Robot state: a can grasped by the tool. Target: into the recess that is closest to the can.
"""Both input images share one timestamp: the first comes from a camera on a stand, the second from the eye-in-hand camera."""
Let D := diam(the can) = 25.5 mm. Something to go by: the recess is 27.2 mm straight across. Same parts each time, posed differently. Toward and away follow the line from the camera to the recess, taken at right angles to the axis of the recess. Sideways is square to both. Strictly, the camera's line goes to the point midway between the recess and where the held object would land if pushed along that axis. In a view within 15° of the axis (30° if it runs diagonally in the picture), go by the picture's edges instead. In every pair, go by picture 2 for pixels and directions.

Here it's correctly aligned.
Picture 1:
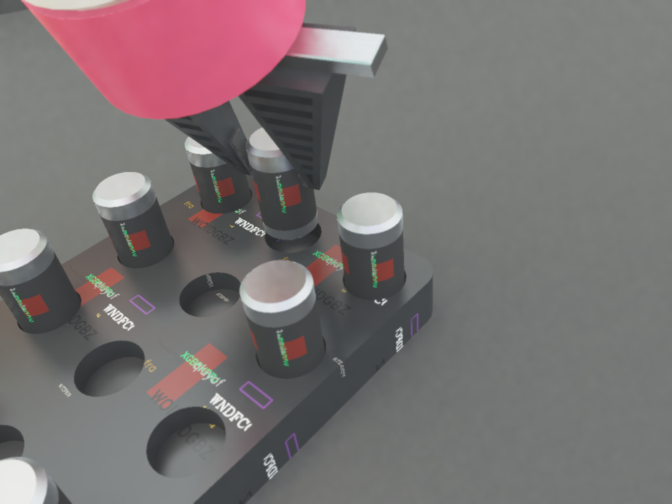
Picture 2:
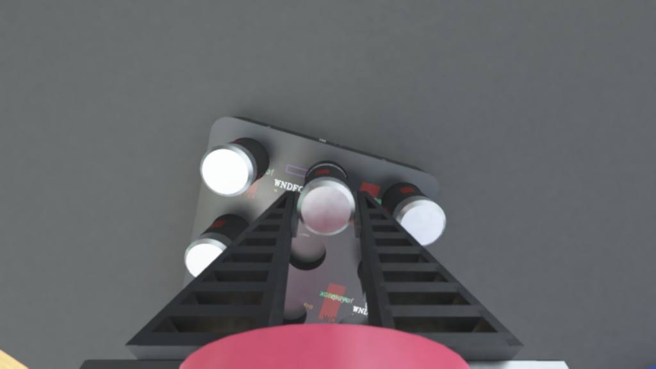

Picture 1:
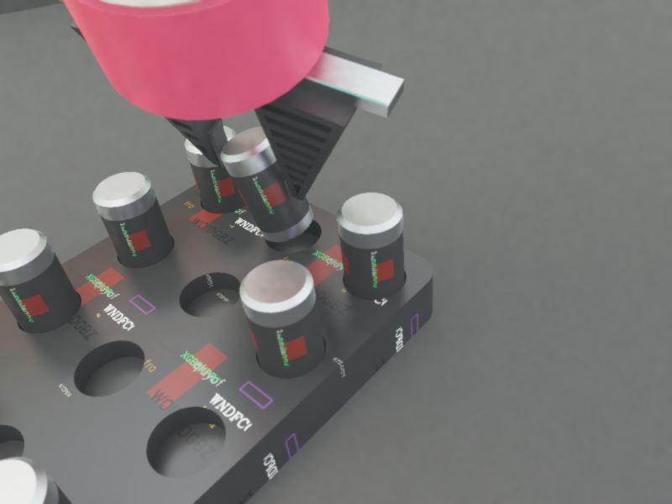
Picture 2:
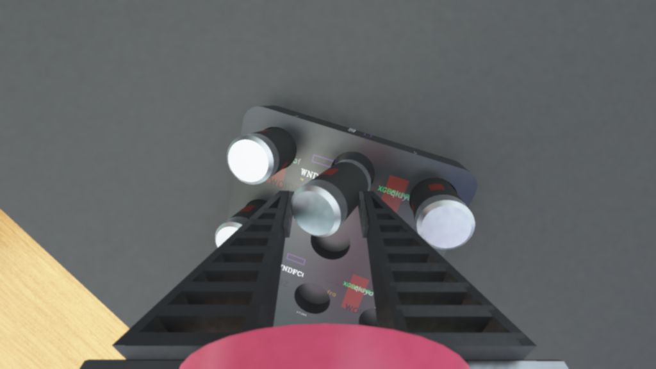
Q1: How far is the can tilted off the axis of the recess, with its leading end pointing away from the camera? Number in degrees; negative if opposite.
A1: -9
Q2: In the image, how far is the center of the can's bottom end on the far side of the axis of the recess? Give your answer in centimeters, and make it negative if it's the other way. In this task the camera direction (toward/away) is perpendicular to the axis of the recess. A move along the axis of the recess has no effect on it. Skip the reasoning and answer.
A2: 0.19
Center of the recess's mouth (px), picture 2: [352, 173]
